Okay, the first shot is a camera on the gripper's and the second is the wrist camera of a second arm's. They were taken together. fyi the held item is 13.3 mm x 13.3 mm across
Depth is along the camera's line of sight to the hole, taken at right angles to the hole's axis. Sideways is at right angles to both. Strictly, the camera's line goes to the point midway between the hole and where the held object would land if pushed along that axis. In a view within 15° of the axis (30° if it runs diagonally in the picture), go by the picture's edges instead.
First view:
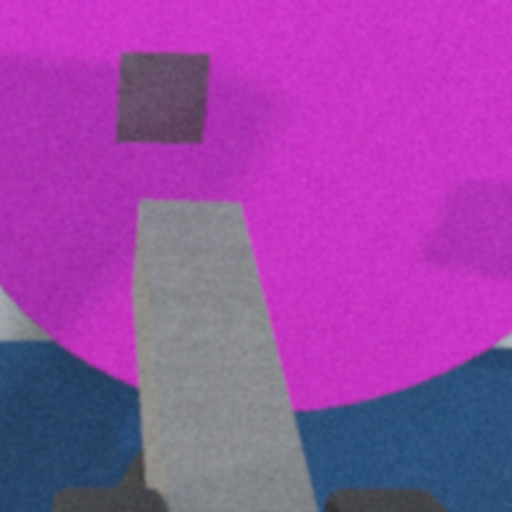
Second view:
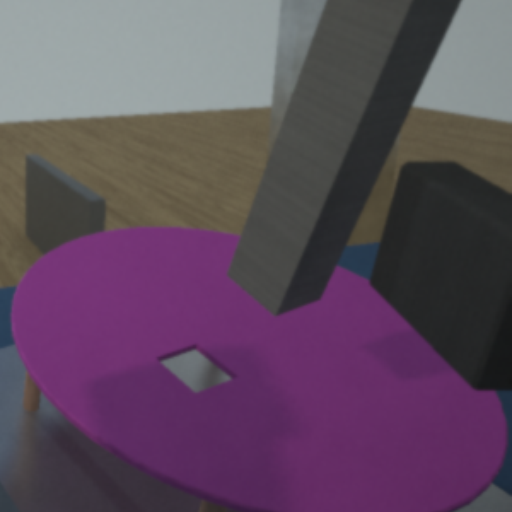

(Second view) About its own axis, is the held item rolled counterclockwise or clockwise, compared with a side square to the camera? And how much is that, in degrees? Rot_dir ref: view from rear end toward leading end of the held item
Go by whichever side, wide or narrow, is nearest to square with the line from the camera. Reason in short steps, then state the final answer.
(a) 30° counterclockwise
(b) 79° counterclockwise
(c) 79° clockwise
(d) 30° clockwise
Across its leading end, its midline runs from (248, 268) to (297, 309)
Square to the camera, that would run from (240, 274) to (305, 302)
So it's rolled about 30° clockwise
Answer: d

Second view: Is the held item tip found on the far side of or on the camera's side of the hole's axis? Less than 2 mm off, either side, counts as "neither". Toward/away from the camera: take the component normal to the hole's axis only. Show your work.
The second view: leading end at (272, 288), hole at (196, 367)
The first view: leading end at (184, 246), hole at (162, 100)
Let g be the gap along the axis, d the offset away from the second view's camera, and s the offset to the right in the second view
s ≈ 11.6 mm
In the second view it looks 19.8 mm out along the axis: 0.81 g + 0.58 d - 0.02 s = 19.8
In the first view it looks -7.4 mm across the axis (right is positive): 1.0 d + 0.02 s = -7.4
Solving: g = 30.2 mm, d = -7.6 mm
Answer: Camera's side

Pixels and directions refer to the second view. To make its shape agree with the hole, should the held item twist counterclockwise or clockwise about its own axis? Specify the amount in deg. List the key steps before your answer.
Across its leading end, its midline runs from (248, 268) to (297, 309)
Matched to the hole, that would run from (248, 268) to (297, 309)
So it's rolled about 0°
Answer: 0°

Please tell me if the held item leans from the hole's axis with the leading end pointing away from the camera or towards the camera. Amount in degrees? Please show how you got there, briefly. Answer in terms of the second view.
If it were straight, the held item would be seen about 62° from end-on
It's seen about 55° from end-on
Its rear end leans 62 - 55 = 7° towards the camera, so its leading end points away from the camera
Answer: Away, 7°

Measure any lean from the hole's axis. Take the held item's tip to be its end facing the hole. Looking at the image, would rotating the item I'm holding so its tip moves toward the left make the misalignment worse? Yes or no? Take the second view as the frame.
Yes

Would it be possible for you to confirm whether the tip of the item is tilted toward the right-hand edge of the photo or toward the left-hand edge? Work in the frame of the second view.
It is tilted toward the left-hand edge.
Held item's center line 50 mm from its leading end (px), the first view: (217, 458)
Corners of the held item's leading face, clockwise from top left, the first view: (139, 198), (240, 201), (228, 291), (132, 288)
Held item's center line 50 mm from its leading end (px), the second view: (365, 64)
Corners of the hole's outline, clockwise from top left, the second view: (155, 357), (196, 343), (238, 376), (195, 392)
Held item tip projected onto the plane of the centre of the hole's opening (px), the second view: (243, 402)
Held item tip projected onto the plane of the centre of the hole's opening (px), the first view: (160, 191)

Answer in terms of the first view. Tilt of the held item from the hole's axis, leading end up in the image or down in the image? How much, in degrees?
Up, 9°

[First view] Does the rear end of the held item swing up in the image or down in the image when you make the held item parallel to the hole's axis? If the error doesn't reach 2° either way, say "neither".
Up
